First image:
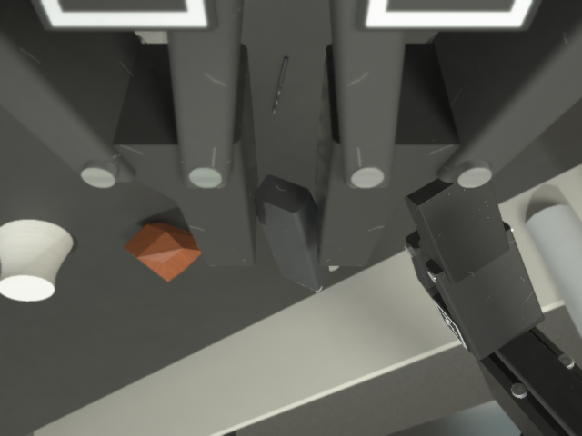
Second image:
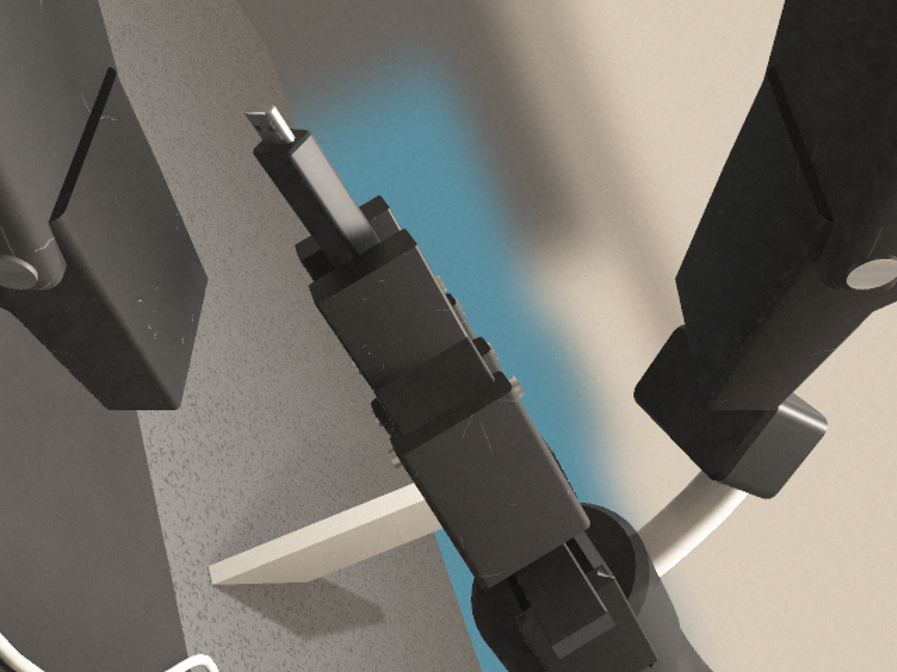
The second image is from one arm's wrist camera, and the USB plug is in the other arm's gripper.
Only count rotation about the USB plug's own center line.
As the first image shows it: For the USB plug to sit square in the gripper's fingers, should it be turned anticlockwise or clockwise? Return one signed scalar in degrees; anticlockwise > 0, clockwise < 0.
29.9
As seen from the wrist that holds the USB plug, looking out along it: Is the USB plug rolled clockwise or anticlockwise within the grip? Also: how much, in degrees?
Clockwise, 29.9°
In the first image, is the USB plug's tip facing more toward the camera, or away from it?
Away
